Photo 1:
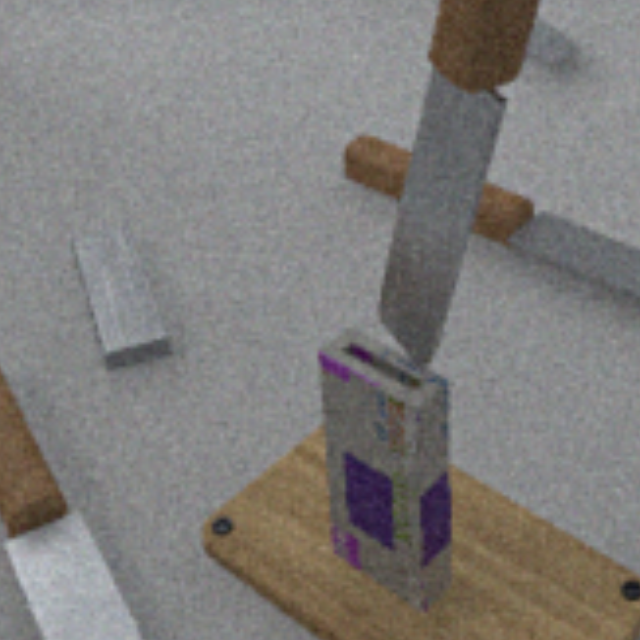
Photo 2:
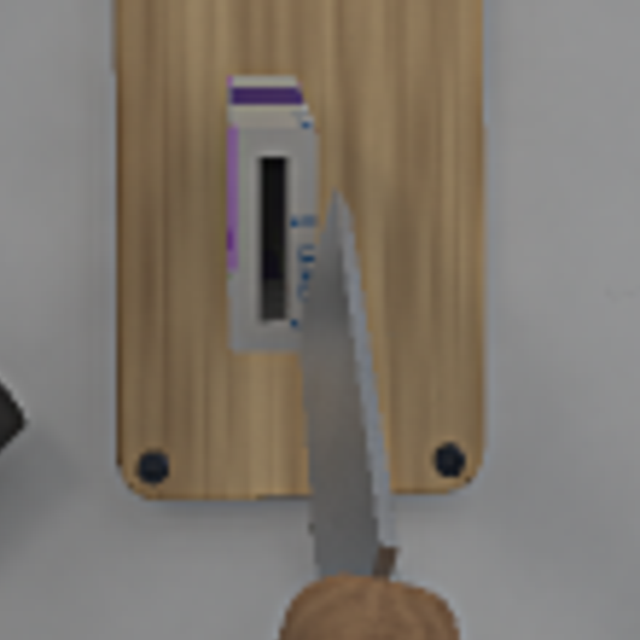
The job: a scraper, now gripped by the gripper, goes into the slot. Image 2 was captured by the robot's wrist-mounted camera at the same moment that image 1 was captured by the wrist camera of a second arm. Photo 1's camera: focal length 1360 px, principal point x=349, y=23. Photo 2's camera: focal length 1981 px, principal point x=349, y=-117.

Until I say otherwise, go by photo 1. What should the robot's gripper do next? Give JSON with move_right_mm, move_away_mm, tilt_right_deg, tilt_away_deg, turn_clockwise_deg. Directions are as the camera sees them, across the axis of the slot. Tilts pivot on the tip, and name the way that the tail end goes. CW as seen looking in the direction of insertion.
{"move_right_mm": -4.2, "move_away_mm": -3.7, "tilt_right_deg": -11, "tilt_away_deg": 10, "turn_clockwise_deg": -13}
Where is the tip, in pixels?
x=402, y=345
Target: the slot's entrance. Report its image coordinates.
x=382, y=366
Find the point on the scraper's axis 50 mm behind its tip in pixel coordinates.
x=446, y=169
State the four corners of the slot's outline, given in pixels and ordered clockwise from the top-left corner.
x=341, y=350, x=352, y=342, x=425, y=382, x=414, y=391
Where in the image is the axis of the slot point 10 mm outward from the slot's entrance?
x=380, y=327
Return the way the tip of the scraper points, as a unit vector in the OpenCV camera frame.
[-0.14, 0.79, 0.60]
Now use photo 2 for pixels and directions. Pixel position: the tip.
x=321, y=247
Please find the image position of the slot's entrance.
x=273, y=239
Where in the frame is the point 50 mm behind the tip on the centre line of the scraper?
x=346, y=481
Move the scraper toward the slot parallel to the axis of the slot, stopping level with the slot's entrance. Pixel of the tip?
x=320, y=244
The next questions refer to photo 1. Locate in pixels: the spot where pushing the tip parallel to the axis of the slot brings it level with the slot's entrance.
x=402, y=353
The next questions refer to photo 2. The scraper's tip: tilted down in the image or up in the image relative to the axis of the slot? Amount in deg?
up, 14.8°
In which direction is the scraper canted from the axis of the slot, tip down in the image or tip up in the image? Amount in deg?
up, 14.8°
